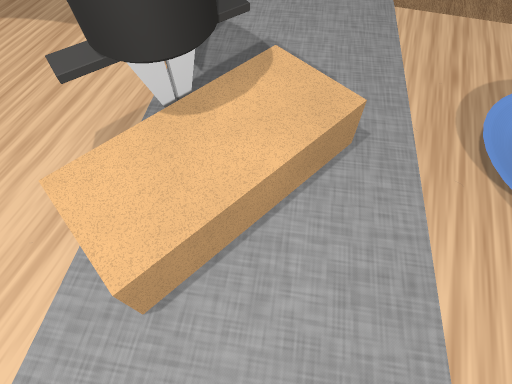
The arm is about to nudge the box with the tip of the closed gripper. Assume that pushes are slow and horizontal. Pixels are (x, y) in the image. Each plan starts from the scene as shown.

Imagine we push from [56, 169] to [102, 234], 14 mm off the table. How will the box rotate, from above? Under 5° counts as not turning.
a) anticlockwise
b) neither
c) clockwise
a

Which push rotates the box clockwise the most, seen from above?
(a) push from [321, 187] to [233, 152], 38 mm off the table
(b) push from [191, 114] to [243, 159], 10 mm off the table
(b)

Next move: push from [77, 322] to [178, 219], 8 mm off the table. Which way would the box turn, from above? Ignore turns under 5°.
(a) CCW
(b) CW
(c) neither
c

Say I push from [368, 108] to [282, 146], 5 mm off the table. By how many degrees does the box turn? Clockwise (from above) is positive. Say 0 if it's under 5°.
0

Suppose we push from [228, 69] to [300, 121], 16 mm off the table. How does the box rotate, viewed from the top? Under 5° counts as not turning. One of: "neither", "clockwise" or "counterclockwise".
clockwise

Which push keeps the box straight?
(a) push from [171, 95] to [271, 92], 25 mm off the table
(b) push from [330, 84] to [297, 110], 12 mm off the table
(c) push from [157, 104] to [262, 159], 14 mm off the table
(b)

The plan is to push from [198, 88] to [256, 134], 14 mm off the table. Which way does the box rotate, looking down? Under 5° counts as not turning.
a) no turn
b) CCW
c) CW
c

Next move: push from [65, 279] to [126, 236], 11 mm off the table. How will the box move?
It slides along with almost no turn.

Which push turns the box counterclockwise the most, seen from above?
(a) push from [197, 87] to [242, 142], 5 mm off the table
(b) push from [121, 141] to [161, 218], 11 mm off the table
(b)
